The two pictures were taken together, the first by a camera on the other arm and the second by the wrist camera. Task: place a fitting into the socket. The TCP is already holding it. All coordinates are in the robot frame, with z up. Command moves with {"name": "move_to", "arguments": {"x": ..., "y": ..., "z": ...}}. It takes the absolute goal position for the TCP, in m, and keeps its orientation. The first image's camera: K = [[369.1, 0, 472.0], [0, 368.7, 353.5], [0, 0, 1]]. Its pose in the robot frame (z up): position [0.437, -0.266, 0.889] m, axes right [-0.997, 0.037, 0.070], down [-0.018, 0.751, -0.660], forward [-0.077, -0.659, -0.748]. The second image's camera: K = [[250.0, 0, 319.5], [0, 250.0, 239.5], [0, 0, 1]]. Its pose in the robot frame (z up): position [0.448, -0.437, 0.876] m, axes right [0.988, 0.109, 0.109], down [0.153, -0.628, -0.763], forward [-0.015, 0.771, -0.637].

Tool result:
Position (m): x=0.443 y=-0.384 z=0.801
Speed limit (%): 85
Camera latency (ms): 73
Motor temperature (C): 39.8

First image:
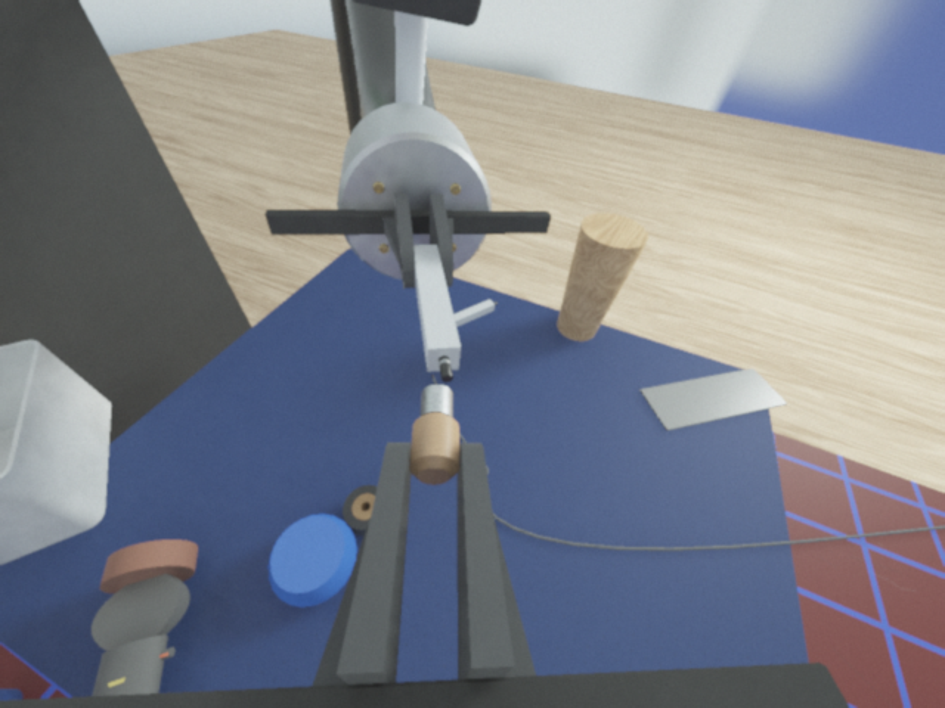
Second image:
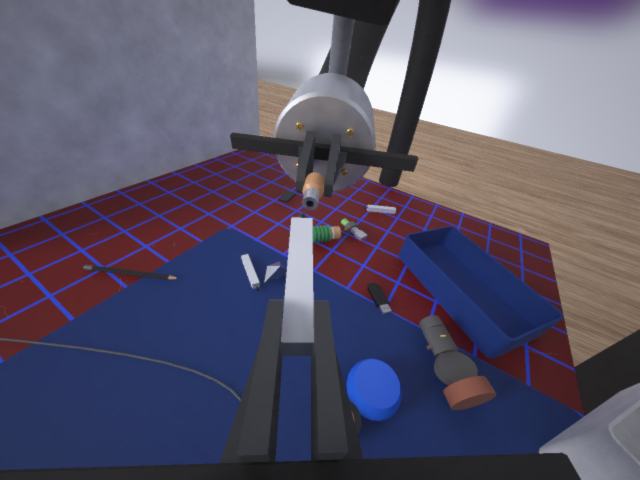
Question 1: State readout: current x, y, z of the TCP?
x=0.443 y=-0.384 z=0.801
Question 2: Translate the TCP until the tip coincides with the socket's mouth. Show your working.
Now at x=0.443 y=-0.384 z=0.801
Move by x=0.003 y=0.008 z=0.003
x: 0.443 + 0.003 = 0.446
y: -0.384 + 0.008 = -0.376
z: 0.801 + 0.003 = 0.804
Answer: {"name": "move_to", "arguments": {"x": 0.446, "y": -0.376, "z": 0.804}}
